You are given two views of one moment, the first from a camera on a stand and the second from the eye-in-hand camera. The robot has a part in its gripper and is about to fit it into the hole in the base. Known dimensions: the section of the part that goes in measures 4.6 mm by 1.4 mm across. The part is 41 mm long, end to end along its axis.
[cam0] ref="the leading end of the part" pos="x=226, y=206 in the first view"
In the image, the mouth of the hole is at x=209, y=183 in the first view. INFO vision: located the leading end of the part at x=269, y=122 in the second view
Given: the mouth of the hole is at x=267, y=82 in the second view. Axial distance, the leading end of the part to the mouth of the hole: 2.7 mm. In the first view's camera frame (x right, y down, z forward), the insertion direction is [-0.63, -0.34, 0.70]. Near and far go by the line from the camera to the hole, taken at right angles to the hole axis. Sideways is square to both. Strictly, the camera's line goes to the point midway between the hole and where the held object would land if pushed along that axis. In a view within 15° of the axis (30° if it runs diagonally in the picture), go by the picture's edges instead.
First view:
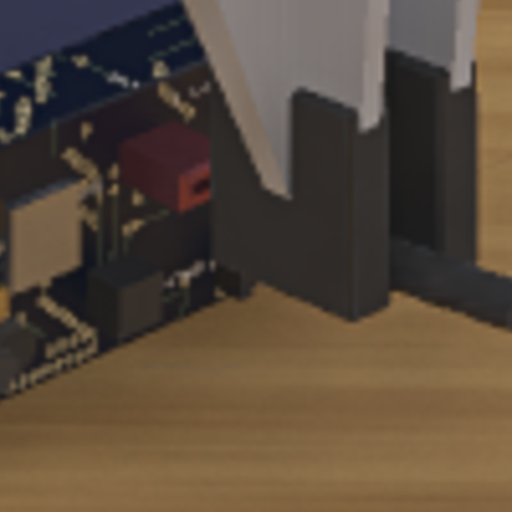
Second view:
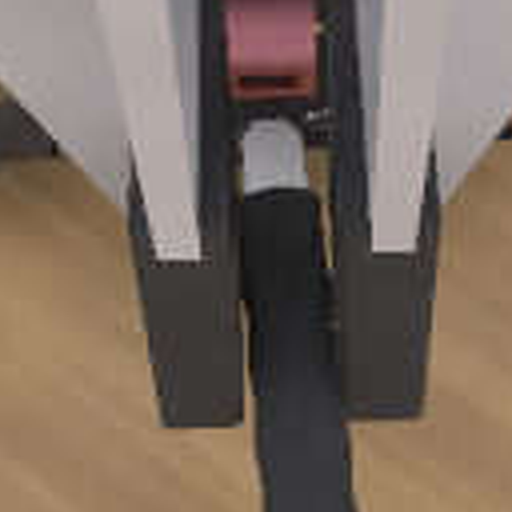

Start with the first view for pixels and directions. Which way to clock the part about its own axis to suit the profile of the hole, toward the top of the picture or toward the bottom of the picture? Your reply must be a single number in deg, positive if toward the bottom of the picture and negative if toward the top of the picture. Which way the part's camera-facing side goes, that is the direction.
0
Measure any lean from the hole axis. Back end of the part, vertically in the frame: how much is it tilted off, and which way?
7°, up
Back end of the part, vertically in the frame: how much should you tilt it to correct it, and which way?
7°, down
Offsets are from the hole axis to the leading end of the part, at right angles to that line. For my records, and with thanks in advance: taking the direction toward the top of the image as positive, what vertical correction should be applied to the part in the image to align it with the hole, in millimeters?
+1.3 mm
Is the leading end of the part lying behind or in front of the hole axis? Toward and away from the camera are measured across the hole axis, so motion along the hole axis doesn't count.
behind
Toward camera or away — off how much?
1.0 mm away from the camera.
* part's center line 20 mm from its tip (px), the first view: x=369, y=255
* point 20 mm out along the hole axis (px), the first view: x=343, y=254
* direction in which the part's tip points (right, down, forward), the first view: [-0.67, -0.22, 0.71]
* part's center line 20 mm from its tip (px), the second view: x=290, y=329
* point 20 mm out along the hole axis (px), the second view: x=275, y=303
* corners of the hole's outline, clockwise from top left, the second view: x=236, y=77, x=298, y=74, x=298, y=87, x=237, y=90
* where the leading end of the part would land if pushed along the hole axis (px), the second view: x=268, y=94
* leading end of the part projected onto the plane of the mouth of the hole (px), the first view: x=208, y=196
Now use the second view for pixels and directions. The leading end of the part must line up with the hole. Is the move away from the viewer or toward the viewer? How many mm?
1.7 mm toward
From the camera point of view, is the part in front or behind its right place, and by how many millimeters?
Behind, 1.7 mm
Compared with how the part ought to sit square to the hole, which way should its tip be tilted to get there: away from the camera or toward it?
Toward it
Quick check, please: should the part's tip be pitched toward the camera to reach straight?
Yes
